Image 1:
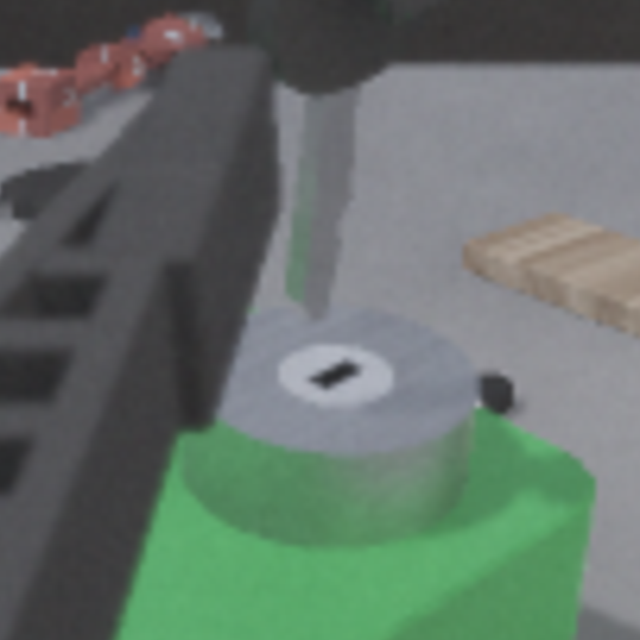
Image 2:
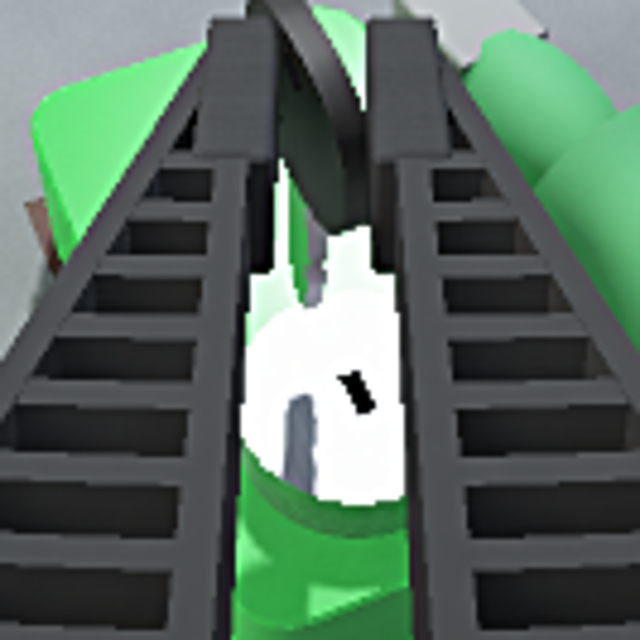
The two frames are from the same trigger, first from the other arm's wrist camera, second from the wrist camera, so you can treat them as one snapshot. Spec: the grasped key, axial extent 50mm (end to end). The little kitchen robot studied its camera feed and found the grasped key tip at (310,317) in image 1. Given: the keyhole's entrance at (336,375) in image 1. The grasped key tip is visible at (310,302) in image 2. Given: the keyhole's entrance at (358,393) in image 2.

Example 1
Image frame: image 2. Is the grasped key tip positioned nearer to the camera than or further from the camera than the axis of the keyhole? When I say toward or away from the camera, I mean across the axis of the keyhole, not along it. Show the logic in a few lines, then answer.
Image 2: tip at (310,302), keyhole at (358,393)
Image 1: tip at (310,317), keyhole at (336,375)
Let g be the gap along the axis, d the offset away from image 2's camera, and s the offset to the right in image 2
s ≈ -5.9 mm
In image 2 it looks 10.8 mm out along the axis: 0.47 g + 0.88 d + 0.03 s = 10.8
In image 1 it looks 5.4 mm out along the axis: 0.87 g - 0.22 d + 0.45 s = 5.4
Solving: g = 10.9 mm, d = 6.6 mm
=> Further
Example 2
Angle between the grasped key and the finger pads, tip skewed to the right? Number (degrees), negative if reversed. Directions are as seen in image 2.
0
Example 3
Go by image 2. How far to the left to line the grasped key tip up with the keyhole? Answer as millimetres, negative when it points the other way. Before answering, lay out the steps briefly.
Tip at (310,302), keyhole at (358,393)
Gap along the axis ≈ 10.9 mm
Pushed straight in, it lands at (311,347)
Its miss has a component of 47.7 px to the left
Scale that way ≈ 8.11 px/mm
Offset = 47.7 / 8.11 = 5.9 mm
=> -5.9
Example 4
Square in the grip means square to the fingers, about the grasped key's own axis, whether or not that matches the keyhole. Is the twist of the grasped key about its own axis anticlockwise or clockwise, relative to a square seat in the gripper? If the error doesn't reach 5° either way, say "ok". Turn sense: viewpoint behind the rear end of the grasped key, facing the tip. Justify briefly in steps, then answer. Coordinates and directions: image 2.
Across its tip, its midline runs from (301,306) to (320,298)
Square in the fingers, that would run from (300,302) to (321,302)
So it's rolled about 25° anticlockwise
=> Anticlockwise
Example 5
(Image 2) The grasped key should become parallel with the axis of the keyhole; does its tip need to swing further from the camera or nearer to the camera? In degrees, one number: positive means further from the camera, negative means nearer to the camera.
0
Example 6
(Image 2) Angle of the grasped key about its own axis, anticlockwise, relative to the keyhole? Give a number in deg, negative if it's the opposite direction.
+1
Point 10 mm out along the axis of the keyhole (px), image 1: (346,289)
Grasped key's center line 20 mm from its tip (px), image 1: (331,134)
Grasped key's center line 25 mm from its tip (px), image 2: (309,183)
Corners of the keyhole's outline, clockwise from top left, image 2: (336,376), (357,368), (380,409), (358,418)
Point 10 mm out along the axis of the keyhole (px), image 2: (359,353)
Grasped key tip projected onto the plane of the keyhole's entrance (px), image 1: (298,413)
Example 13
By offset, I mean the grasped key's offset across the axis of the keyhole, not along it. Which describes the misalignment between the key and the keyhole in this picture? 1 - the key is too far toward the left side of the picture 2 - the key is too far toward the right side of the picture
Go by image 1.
1
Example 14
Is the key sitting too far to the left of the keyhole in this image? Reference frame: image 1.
Yes
